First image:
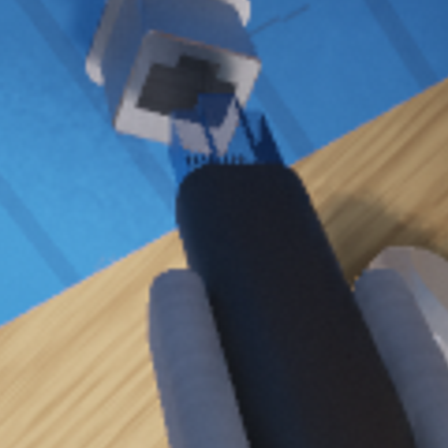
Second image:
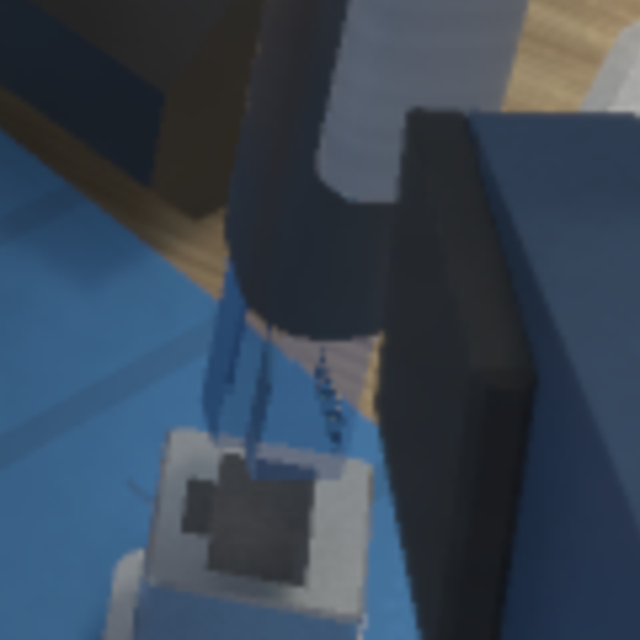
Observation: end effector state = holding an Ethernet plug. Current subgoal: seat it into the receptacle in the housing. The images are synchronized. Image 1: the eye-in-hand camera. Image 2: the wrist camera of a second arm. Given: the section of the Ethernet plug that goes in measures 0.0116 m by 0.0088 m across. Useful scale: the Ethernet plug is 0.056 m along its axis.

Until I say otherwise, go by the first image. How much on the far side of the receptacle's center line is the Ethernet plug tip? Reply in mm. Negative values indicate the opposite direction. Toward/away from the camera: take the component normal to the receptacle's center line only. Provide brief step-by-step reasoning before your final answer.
The first image: tip at (214, 130), receptacle at (186, 96)
The second image: tip at (279, 425), receptacle at (262, 518)
Let g be the gap along the axis, d the offset away from the first image's camera, and s the offset to the right in the first image
s ≈ 2.0 mm
In the first image it looks 5.1 mm out along the axis: 0.54 g + 0.84 d - 0.01 s = 5.1
In the second image it looks -0.2 mm across the axis (right is positive): 0.77 d - 0.64 s = -0.2
Solving: g = 7.3 mm, d = 1.4 mm
Answer: 1.4
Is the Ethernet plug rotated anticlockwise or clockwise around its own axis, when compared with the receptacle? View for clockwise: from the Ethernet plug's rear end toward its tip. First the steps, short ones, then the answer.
Across its tip, its midline runs from (169, 130) to (258, 130)
Matched to the receptacle, that would run from (171, 119) to (256, 141)
So it's rolled about 16° anticlockwise
Answer: anticlockwise
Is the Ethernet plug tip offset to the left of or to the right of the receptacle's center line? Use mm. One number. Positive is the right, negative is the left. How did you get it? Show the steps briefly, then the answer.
Tip at (214, 130), receptacle at (186, 96)
Gap along the axis ≈ 7.3 mm
Pushed straight in, it lands at (203, 100)
Its miss has a component of 14.7 px to the right
Scale that way ≈ 7.43 px/mm
Offset = 14.7 / 7.43 = 2.0 mm
Answer: 2.0
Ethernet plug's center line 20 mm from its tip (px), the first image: (248, 229)
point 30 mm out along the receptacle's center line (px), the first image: (233, 239)
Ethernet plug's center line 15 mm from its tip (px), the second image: (313, 271)
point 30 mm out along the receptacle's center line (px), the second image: (329, 208)
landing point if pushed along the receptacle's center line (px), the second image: (264, 495)
